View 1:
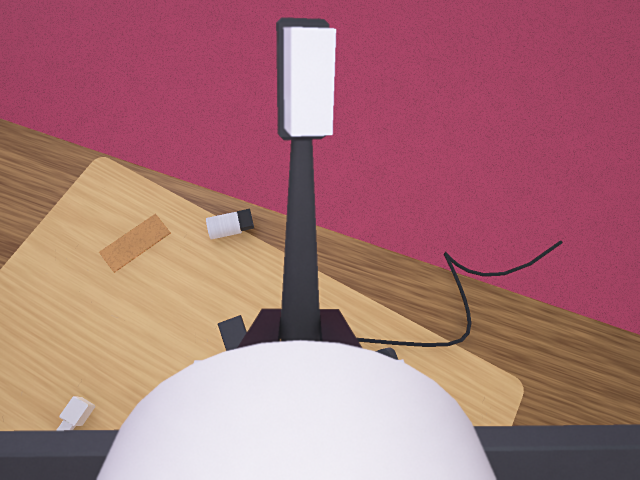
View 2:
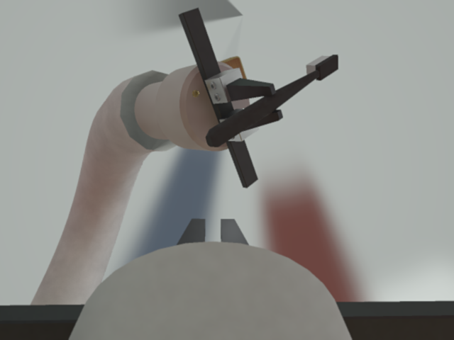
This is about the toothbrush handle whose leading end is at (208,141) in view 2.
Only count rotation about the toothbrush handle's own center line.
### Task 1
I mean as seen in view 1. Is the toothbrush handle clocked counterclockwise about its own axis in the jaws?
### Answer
yes
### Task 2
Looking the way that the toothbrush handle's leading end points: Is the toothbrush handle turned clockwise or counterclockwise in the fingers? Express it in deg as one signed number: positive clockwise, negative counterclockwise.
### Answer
-12
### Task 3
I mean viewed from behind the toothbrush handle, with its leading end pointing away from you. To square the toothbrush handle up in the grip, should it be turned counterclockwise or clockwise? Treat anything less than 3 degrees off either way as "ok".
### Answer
clockwise
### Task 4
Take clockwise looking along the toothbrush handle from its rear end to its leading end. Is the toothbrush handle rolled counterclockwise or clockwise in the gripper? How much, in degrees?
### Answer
counterclockwise, 12 degrees
